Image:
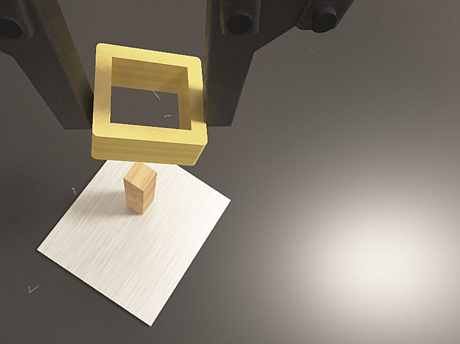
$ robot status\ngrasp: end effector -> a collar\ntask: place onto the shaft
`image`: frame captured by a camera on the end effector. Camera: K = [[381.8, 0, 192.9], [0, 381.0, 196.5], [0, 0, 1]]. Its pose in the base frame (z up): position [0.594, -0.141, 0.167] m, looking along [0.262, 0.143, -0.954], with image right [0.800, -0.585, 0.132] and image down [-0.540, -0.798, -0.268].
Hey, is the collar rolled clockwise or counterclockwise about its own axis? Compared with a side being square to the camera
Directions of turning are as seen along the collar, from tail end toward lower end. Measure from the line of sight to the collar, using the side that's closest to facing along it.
Counterclockwise
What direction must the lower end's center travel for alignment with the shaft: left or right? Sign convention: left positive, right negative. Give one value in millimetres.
1.3
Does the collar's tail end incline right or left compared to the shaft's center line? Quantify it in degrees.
Right, 8°
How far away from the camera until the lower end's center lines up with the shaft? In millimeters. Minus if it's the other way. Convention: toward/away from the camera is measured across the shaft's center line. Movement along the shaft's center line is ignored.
-4.1
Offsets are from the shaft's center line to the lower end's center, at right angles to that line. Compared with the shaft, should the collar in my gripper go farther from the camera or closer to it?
It should go closer to the camera.
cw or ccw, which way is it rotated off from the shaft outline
ccw
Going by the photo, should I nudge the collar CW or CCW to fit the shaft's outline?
Nudge it 35° CW.
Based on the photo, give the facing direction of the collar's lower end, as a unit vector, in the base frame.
[-0.18, -0.02, -0.98]
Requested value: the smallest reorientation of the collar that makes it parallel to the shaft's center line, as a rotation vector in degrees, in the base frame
[1, -10, 0]
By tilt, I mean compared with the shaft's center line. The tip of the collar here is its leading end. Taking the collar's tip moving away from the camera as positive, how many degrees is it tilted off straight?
-7°
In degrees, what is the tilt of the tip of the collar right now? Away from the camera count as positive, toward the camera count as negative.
-7°
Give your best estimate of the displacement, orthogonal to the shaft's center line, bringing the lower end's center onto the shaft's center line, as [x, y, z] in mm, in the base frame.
[-3.4, -2.6, 0.0]
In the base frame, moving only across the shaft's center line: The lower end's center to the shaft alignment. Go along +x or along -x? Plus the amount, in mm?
-x, 3.4 mm
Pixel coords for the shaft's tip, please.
(140, 175)
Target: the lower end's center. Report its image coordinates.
(144, 118)
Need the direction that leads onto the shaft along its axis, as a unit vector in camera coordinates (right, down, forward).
[-0.13, 0.27, 0.95]
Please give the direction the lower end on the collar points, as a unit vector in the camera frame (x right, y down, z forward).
[-0.26, 0.38, 0.89]
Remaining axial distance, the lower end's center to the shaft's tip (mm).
40.2 mm
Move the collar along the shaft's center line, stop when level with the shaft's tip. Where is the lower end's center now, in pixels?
(143, 165)
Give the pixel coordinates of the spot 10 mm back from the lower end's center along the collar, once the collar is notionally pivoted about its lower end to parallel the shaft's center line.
(145, 101)
